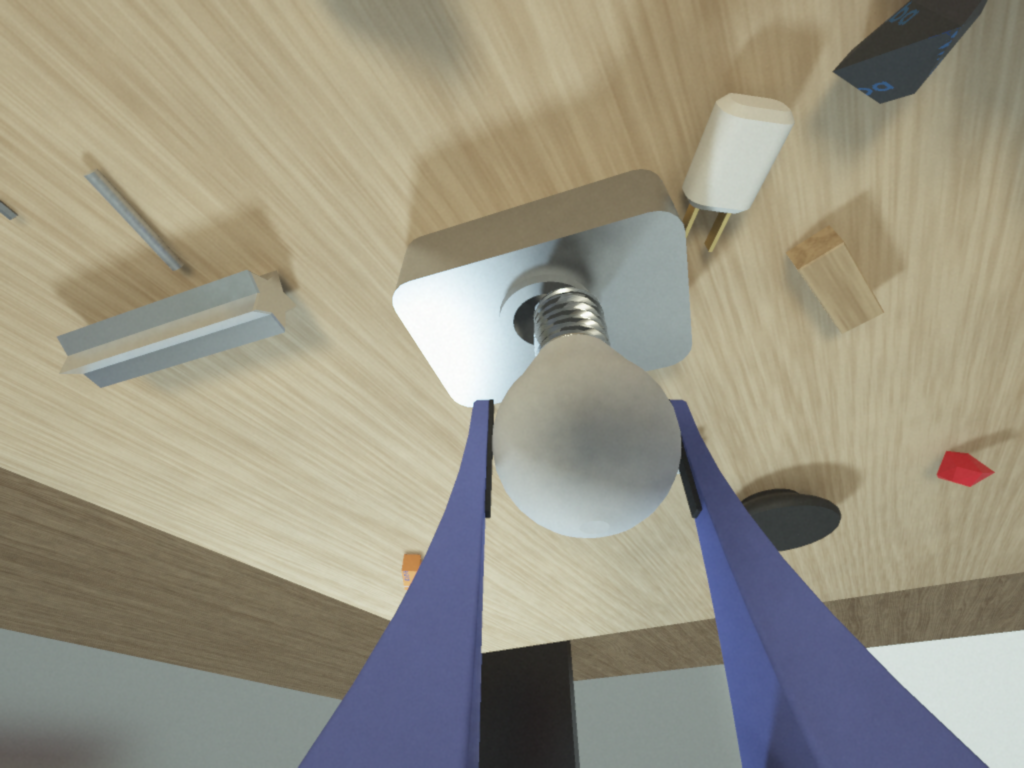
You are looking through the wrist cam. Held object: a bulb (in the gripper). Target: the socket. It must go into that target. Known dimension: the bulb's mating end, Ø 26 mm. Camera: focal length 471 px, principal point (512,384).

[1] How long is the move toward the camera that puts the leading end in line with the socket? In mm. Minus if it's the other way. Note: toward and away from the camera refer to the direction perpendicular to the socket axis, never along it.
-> -7
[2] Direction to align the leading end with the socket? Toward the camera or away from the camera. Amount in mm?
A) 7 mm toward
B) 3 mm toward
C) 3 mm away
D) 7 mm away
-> D
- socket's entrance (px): (547,321)
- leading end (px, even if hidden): (567,313)
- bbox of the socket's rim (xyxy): [513, 293, 582, 346]
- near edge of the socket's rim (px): (544,293)
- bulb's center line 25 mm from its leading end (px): (573,361)
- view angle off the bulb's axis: 40°
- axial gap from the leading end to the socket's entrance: 5 mm
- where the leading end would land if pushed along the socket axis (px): (566,304)
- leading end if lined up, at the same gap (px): (548,330)
